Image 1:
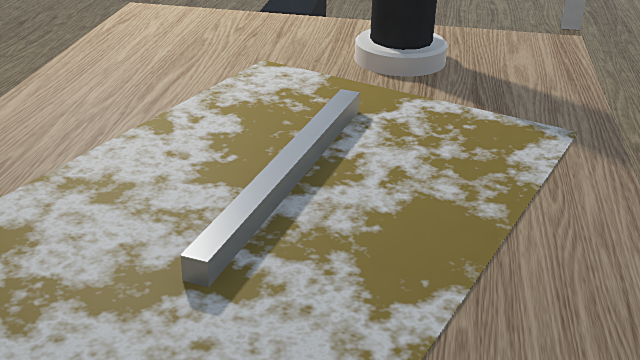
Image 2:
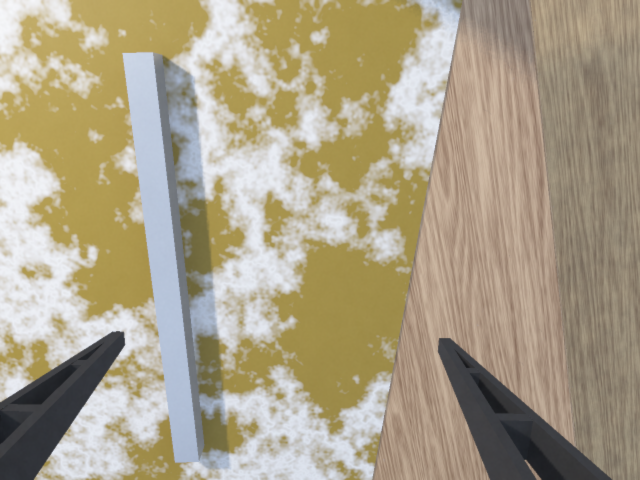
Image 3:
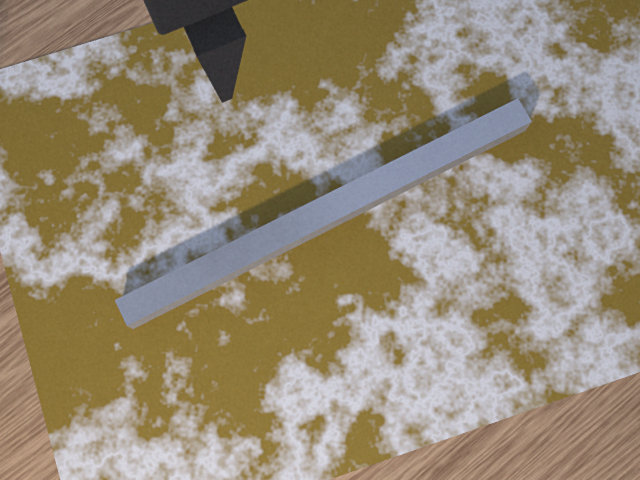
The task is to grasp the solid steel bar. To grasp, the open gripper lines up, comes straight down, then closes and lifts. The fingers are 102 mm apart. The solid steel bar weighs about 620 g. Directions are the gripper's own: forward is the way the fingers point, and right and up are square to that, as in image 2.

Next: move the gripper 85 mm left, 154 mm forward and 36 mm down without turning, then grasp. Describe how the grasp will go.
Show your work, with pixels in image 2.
Open fingertips: (85, 275) and (245, 278)
Their height above the table: 11 mm
Way in: clear.
The fingers overlap it by 7 mm from their tips.
Width at the pads: 16 mm
Once gripped, the pads press on it head-on.
Weight: about 620 g
Center of mass: (169, 276), 1 mm horizontally from the middle of where it's gripped
The pads can hold that.
Answer: It's held firmly, and lifts cleanly.
